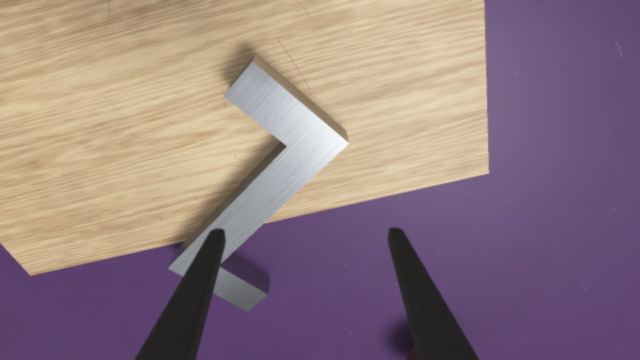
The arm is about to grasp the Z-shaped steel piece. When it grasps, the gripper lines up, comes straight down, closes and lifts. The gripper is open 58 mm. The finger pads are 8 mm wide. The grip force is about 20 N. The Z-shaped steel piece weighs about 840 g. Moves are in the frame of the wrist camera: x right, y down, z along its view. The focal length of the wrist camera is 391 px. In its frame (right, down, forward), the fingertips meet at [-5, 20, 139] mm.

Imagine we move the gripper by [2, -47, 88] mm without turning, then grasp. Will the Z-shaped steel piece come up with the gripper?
No.

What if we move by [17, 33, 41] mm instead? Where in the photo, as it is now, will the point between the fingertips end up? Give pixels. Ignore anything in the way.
[348, 294]

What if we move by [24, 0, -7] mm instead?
[378, 237]

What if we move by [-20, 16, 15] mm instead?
[258, 269]

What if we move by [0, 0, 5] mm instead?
[307, 232]

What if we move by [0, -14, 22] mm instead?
[308, 193]

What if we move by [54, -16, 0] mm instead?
[458, 191]

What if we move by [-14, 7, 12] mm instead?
[273, 249]

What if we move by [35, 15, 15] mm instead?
[395, 268]
